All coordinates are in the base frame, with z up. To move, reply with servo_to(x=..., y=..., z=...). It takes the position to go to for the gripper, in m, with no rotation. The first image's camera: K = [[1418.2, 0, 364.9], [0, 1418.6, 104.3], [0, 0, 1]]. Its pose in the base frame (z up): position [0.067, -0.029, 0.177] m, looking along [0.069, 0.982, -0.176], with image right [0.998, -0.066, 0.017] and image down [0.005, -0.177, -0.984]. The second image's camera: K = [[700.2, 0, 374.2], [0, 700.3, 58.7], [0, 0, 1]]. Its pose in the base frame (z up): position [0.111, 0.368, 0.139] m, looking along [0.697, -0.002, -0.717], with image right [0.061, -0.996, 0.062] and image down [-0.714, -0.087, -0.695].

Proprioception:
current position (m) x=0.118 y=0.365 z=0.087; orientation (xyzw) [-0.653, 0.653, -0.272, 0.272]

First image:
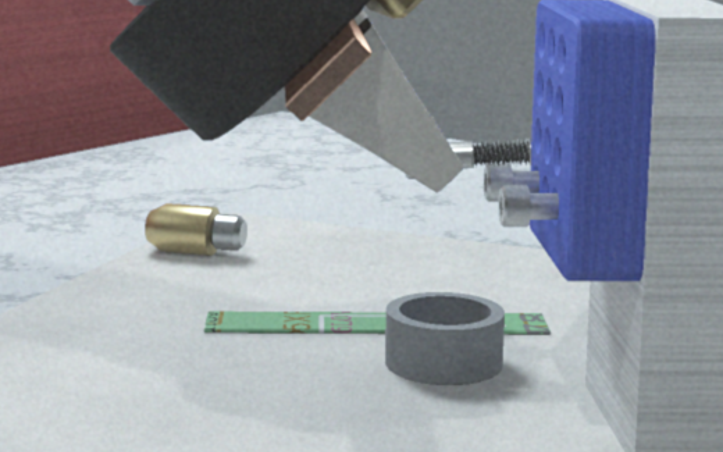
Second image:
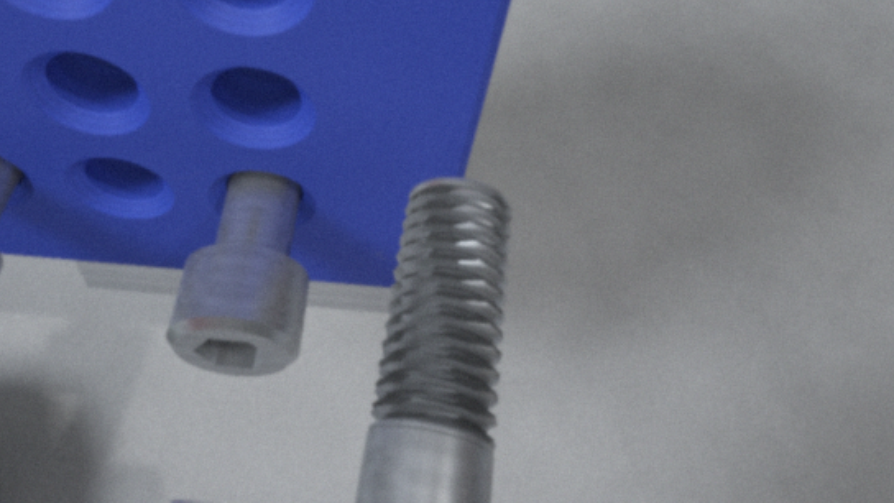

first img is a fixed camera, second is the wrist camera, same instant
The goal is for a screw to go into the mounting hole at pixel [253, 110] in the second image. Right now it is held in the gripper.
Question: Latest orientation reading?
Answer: [-0.653, 0.653, -0.272, 0.272]
